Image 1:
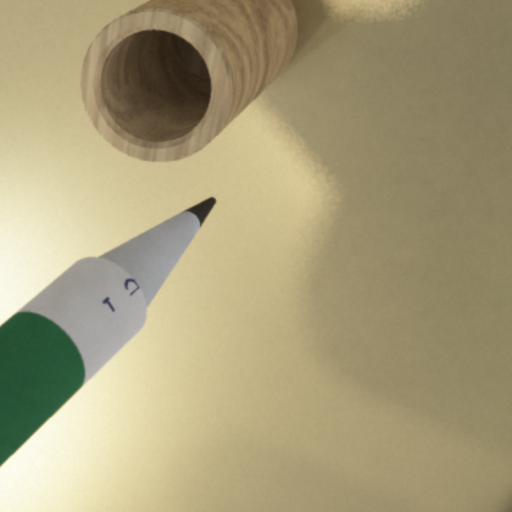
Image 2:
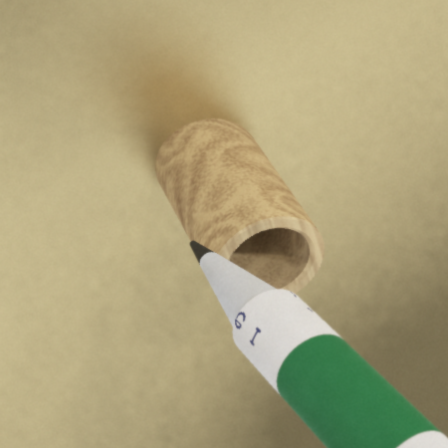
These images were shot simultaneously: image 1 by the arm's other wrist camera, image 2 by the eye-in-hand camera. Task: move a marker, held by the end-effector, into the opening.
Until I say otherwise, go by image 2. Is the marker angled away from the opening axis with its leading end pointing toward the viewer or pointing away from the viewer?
away

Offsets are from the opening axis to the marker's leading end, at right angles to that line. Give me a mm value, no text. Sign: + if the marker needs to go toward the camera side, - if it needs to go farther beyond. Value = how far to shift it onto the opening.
-16

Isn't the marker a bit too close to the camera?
Yes

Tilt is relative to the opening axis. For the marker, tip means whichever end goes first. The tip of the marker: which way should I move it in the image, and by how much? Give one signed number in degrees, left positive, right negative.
-9°
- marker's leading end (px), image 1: (212, 200)
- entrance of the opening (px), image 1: (152, 88)
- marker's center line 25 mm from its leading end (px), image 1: (128, 277)
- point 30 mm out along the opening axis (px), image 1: (70, 148)
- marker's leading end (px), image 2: (192, 243)
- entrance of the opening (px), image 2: (271, 264)
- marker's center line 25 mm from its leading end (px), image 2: (253, 306)
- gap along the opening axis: 2 mm
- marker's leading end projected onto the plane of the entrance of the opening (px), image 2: (189, 237)
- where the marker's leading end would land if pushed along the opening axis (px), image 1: (216, 196)
